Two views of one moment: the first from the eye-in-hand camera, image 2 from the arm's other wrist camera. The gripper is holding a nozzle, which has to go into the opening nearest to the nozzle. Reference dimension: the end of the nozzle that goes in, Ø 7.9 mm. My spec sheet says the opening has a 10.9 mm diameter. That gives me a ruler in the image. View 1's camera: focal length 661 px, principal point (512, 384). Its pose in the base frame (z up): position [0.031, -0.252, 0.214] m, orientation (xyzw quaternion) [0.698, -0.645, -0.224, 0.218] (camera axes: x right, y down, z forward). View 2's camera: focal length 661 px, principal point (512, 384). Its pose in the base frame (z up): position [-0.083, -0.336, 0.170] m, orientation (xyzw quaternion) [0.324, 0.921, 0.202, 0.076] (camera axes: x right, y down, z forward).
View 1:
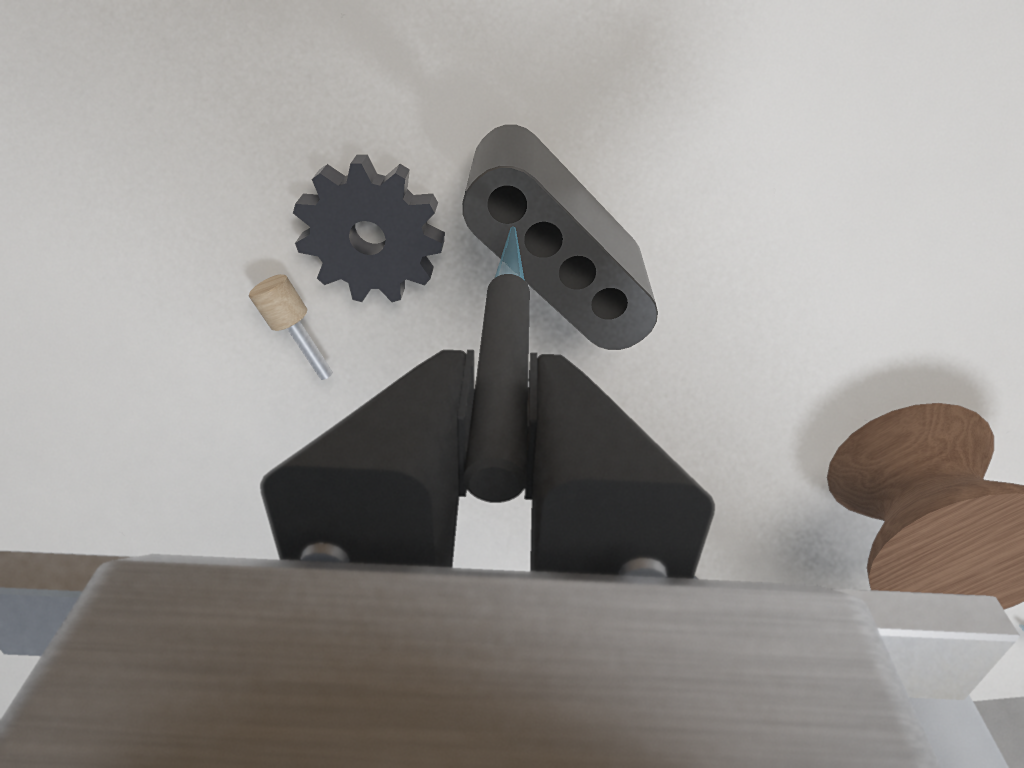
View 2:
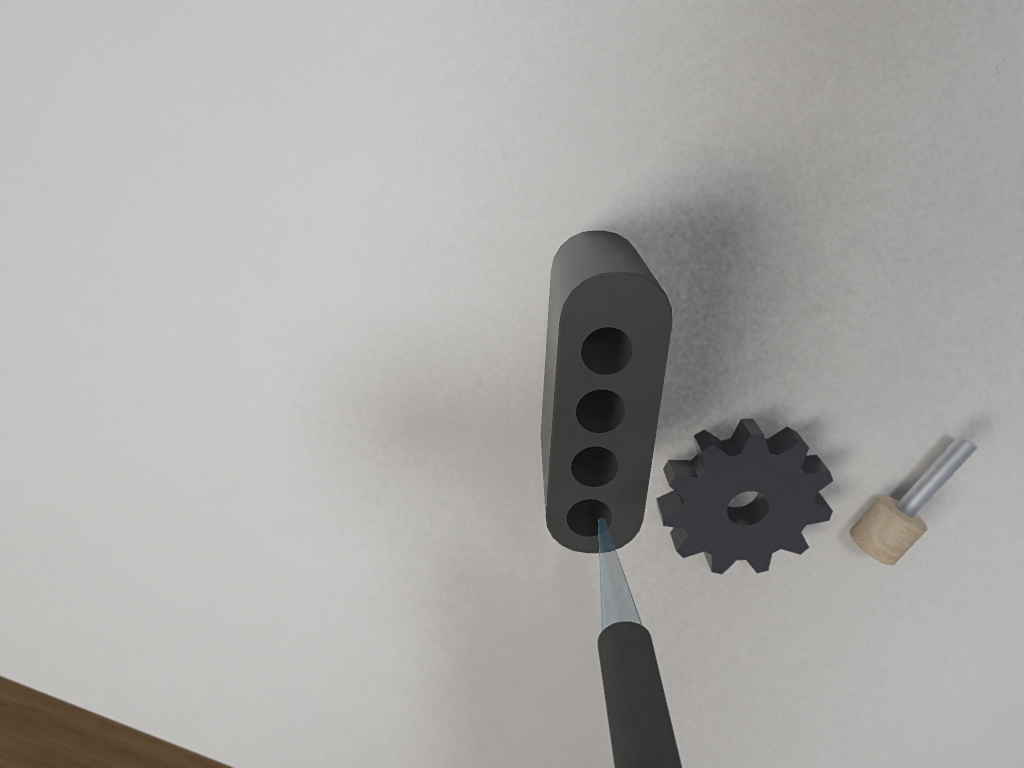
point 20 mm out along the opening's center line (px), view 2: (598, 575)
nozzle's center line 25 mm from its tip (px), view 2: (616, 599)
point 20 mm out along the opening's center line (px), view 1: (504, 235)
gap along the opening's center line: 7 mm
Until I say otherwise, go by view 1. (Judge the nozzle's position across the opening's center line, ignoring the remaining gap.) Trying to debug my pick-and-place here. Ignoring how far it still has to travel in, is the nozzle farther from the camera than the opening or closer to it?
Farther
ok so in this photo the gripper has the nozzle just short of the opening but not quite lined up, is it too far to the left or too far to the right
too far to the right
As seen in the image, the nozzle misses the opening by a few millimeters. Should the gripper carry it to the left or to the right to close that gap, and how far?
To the left, 2 mm
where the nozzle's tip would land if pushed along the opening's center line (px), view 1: (513, 219)
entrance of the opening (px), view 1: (507, 204)
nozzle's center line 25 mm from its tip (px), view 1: (509, 271)
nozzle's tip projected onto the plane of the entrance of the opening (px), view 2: (598, 503)
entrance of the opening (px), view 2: (589, 518)
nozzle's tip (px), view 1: (513, 229)
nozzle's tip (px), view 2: (601, 520)
